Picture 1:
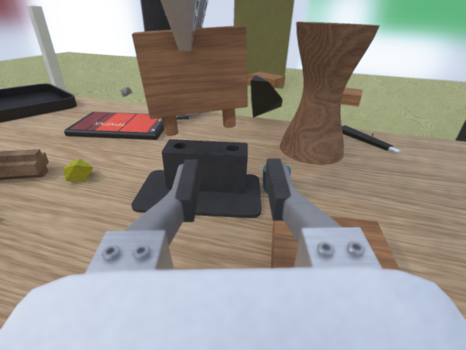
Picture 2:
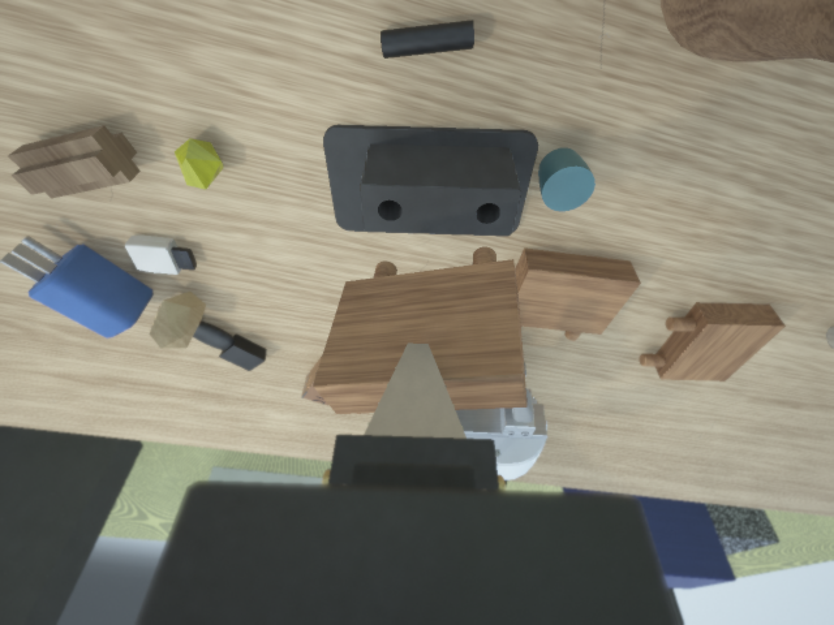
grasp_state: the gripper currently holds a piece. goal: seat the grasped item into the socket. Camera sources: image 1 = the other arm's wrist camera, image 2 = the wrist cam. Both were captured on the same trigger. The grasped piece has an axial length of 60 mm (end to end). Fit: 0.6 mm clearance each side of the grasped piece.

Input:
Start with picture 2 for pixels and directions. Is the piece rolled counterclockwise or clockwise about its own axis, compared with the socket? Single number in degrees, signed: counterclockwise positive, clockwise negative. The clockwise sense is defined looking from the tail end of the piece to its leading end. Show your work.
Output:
Across its leading end, its midline runs from [377, 269] to [495, 253]
Matched to the socket, that would run from [373, 256] to [495, 266]
So it's rolled about 17° counterclockwise
Answer: 17
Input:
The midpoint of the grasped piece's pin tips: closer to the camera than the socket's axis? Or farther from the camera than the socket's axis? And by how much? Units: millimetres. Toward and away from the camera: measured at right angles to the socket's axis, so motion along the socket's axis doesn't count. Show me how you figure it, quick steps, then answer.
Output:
Picture 2: leading end at [434, 261], socket at [439, 212]
Picture 1: leading end at [201, 129], socket at [206, 147]
Let g be the gap along the axis, d the offset away from picture 2's camera, and s the offset to the right in picture 2
s ≈ -2.2 mm
In picture 2 it looks 18.9 mm out along the axis: 0.57 g + 0.82 d + 0.01 s = 18.9
In picture 1 it looks 11.7 mm out along the axis: 0.9 g - 0.43 d - 0.04 s = 11.7
Solving: g = 18.0 mm, d = 10.6 mm
Answer: farther, 10.6 mm
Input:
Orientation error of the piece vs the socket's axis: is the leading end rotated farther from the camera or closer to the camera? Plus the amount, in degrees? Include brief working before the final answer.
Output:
If it were straight, the piece would be seen about 42° from end-on
It's seen about 42° from end-on
Its tail end leans 42 - 42 = 0°
Answer: 0°
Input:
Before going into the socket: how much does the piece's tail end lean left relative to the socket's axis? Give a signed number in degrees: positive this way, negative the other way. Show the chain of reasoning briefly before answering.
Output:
Leading end at [434, 261]
30 mm back along its center line: [427, 319]
If it were straight, that would be at [434, 320]
The difference has a component of 6.9 px left
At about 2.9 px/mm, that's 6.9 / 2.9 = 2.4 mm
Its tail end leans asin(2.4 / 30) = 5° that way, so its leading end points right
Answer: 5
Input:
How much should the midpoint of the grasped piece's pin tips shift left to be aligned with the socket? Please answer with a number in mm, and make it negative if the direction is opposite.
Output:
-2.2
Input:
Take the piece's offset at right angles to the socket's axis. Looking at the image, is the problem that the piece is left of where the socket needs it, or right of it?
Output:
It's left of it.
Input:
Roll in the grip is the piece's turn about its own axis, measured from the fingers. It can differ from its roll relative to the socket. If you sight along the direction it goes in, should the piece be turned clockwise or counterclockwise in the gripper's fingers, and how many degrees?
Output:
Clockwise, 17 degrees
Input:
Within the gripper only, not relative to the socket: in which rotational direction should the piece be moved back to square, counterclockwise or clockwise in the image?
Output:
Clockwise
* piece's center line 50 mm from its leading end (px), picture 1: [191, 49]
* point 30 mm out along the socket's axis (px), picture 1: [205, 107]
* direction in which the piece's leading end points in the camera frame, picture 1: [0.05, 0.86, 0.51]
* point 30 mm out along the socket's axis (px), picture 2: [439, 262]
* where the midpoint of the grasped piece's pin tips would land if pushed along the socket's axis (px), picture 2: [433, 233]
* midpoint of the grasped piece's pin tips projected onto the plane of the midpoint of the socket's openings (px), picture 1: [202, 153]
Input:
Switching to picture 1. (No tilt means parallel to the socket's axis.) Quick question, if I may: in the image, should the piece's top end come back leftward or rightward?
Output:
It should come back 5° rightward.
